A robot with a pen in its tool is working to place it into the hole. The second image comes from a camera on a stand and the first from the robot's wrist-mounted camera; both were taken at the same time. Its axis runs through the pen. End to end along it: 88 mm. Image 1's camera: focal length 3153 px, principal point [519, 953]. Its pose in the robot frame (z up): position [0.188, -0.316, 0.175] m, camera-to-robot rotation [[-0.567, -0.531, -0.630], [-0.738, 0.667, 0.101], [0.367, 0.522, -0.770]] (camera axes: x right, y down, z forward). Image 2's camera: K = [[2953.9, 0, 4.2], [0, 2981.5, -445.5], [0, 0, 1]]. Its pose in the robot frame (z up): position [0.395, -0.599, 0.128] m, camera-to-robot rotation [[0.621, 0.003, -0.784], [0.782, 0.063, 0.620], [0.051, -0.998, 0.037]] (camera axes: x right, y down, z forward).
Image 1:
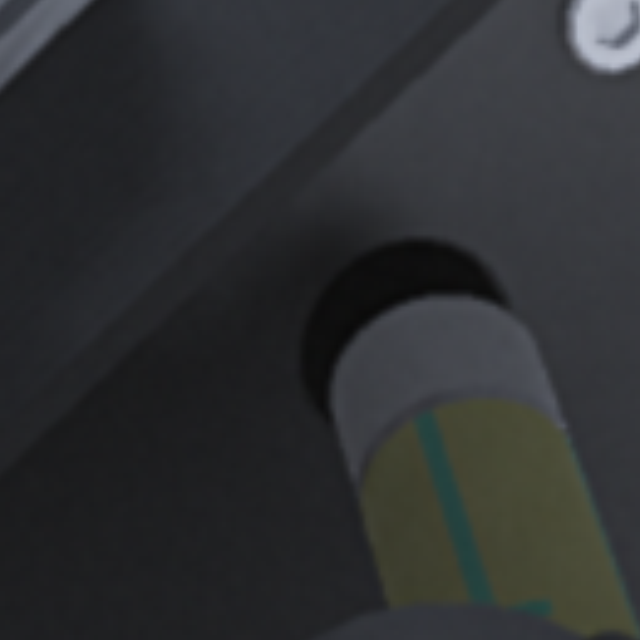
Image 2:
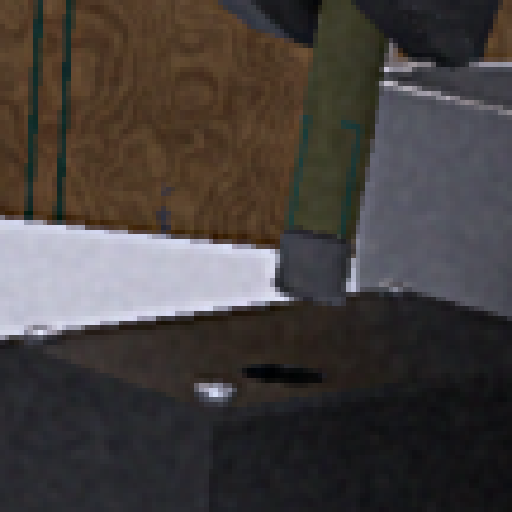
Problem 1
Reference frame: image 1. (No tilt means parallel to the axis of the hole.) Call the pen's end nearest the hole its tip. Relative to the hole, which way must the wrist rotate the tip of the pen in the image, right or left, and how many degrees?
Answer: Left, 9 degrees
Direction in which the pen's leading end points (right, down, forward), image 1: [-0.21, -0.71, 0.67]
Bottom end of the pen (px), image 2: [308, 300]
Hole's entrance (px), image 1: [406, 347]
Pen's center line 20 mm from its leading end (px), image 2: [333, 149]
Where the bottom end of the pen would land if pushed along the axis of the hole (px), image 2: [304, 380]
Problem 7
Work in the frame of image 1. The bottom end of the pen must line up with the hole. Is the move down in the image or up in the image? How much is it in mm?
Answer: 3.3 mm down
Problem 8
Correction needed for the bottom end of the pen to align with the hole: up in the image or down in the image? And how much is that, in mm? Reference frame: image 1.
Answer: 3.3 mm down
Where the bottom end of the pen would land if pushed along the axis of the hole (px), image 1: [359, 293]
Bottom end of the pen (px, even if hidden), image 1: [432, 374]
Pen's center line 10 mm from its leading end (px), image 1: [475, 505]
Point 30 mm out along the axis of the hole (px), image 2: [293, 147]
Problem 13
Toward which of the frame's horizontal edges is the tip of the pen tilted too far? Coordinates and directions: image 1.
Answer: Toward the top edge
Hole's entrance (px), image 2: [283, 373]
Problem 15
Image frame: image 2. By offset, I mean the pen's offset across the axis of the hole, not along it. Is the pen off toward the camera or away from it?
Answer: toward
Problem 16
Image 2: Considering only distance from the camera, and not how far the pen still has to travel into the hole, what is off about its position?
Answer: It is too close to the camera
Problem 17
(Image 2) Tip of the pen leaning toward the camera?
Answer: Yes
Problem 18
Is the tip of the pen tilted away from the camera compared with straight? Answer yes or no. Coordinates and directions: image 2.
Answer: no
